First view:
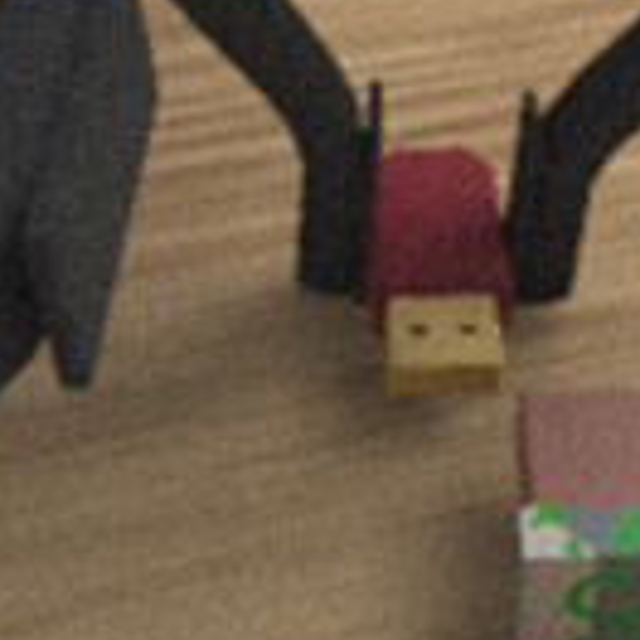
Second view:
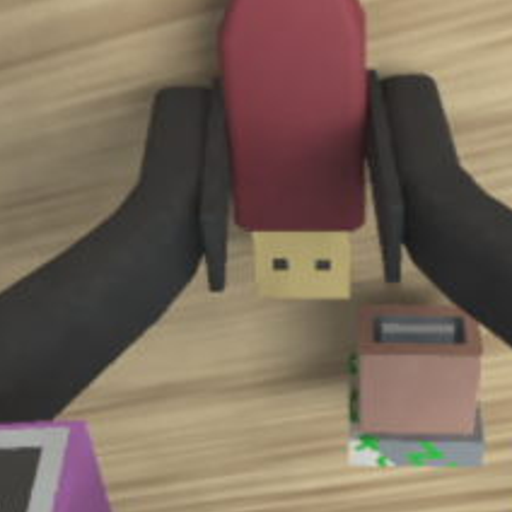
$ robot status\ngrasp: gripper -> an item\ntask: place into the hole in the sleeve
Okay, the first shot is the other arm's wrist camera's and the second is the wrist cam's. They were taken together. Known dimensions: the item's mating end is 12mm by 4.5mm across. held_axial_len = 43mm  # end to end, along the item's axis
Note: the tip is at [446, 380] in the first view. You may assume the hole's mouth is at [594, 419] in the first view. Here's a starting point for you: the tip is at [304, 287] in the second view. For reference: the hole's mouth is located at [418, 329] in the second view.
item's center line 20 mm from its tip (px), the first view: [438, 271]
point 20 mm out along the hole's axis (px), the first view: [574, 291]

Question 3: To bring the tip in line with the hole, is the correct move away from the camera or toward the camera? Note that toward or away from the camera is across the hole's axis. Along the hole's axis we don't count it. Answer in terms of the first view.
away

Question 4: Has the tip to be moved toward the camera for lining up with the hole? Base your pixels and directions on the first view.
no
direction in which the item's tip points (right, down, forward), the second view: [0.03, 0.86, 0.51]
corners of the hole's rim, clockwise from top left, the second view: [372, 315], [463, 316], [467, 344], [372, 343]
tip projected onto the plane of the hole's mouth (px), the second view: [306, 324]
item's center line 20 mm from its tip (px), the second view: [298, 158]

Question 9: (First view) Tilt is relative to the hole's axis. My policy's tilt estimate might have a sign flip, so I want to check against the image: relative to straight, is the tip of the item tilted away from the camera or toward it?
The tip is tilted toward the camera.

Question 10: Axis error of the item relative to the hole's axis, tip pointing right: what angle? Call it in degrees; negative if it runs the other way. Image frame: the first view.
+1

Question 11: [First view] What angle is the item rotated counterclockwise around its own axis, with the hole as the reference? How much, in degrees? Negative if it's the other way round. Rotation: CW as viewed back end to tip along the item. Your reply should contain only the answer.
0

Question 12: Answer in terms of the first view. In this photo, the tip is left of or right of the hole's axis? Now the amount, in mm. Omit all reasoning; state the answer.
15 mm left
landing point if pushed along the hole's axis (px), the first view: [449, 428]
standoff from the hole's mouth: 7 mm

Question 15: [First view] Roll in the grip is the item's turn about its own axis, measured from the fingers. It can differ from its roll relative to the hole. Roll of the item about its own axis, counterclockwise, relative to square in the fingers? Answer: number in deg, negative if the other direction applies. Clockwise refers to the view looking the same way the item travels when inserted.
-5
